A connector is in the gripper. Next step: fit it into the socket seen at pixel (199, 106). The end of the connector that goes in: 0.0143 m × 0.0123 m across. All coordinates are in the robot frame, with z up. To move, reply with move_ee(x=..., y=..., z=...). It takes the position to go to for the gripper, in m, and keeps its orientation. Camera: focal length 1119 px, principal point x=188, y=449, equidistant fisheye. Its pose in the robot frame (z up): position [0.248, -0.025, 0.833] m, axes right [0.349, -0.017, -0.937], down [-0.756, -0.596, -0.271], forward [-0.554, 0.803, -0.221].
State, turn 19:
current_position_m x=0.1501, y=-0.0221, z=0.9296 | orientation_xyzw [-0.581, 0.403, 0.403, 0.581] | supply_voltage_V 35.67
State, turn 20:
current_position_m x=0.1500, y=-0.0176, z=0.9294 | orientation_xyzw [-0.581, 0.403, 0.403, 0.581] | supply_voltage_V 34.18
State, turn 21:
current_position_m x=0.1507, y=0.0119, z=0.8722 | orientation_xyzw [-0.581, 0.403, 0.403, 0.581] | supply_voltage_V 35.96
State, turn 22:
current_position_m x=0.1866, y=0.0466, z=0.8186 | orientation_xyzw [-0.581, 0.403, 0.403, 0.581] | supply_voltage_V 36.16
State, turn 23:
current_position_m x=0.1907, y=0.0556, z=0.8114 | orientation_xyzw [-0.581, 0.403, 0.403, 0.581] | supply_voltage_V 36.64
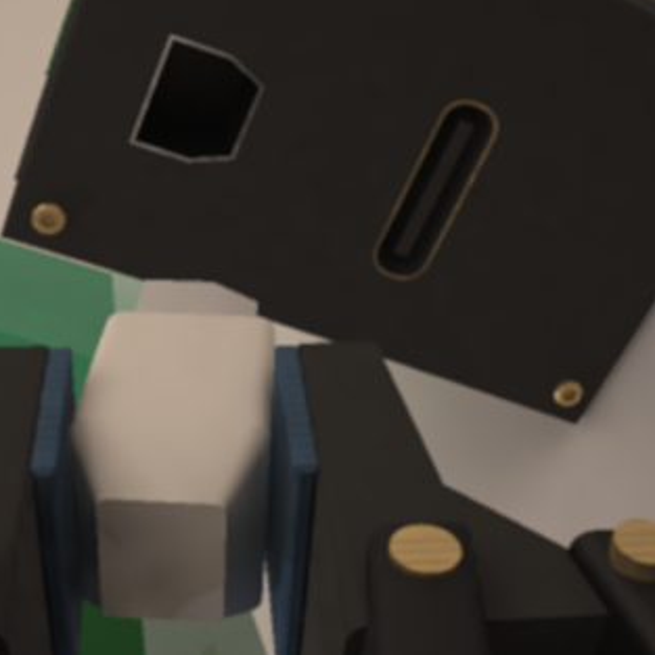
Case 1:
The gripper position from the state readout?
x=0.1907, y=0.0556, z=0.8114
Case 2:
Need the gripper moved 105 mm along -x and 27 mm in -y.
move_ee(x=0.0857, y=0.0286, z=0.8114)
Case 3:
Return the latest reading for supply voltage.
36.64 V
